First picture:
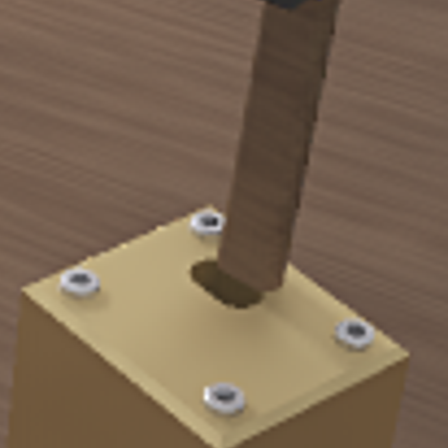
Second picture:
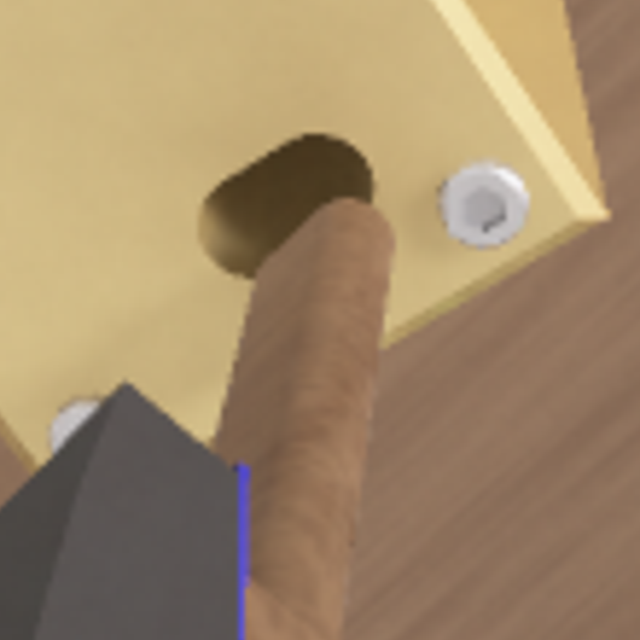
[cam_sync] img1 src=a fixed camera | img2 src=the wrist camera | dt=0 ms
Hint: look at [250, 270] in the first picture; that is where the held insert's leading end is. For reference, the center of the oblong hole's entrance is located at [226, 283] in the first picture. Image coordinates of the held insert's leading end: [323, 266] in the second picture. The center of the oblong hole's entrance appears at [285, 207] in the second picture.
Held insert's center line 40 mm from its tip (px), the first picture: [295, 32]
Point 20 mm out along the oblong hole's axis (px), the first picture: [244, 162]
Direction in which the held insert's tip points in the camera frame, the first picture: [-0.10, 0.78, 0.61]
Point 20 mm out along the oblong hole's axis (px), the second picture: [274, 342]
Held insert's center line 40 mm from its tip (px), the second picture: [258, 593]
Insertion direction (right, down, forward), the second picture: [0.06, -0.37, 0.93]
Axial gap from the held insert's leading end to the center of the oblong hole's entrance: 0.4 mm
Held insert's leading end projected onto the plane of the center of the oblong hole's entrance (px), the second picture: [323, 263]
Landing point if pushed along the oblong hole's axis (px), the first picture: [249, 273]
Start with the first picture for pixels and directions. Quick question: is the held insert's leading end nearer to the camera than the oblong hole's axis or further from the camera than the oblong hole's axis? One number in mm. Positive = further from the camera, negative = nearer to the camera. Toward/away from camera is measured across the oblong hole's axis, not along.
3.2
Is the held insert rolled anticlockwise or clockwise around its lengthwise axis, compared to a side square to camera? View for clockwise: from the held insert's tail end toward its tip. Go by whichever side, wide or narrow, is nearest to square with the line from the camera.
Clockwise
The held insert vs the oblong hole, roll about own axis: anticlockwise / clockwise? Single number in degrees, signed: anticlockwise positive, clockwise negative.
14
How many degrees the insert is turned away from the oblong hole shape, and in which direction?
14° counterclockwise
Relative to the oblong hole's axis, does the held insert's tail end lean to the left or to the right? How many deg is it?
Right, 1°
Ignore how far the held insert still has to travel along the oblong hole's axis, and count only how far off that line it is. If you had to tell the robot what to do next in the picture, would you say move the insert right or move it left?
I'd say move it left.
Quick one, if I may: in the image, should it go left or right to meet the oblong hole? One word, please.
left
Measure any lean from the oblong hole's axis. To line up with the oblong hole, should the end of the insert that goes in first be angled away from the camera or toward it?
toward
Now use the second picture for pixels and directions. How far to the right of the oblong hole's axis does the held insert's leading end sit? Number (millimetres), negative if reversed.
2.5
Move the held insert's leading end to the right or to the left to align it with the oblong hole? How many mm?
Left, 2.5 mm
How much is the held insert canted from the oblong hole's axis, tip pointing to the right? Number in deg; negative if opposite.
3
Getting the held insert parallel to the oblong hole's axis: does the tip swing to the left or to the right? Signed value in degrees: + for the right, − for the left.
-3
